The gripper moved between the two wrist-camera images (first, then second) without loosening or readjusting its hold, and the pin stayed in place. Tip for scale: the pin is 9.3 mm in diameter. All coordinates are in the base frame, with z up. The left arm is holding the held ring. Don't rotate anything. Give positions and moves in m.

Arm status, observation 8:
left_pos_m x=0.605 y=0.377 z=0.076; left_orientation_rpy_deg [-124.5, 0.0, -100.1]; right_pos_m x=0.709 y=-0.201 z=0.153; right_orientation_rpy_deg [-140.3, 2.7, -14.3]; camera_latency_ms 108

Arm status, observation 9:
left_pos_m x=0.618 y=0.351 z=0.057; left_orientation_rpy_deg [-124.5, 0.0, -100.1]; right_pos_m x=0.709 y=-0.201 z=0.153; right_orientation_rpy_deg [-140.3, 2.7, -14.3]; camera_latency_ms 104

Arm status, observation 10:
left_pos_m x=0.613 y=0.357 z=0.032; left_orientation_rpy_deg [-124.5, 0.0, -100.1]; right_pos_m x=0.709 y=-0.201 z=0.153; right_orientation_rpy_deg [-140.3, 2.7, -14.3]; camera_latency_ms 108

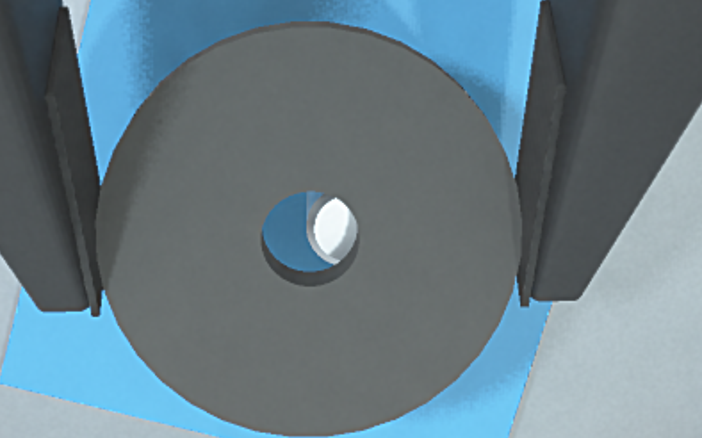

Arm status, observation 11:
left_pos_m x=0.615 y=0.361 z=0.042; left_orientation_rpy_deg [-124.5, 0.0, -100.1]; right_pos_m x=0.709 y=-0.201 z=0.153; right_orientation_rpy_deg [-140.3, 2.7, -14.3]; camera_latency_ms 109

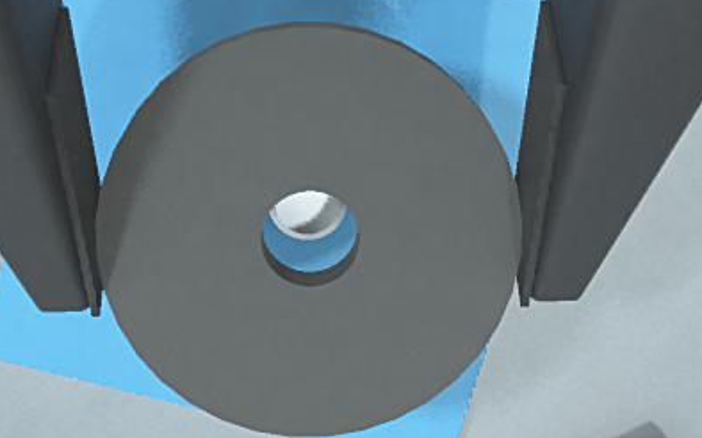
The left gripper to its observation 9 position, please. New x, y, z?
x=0.618 y=0.351 z=0.057
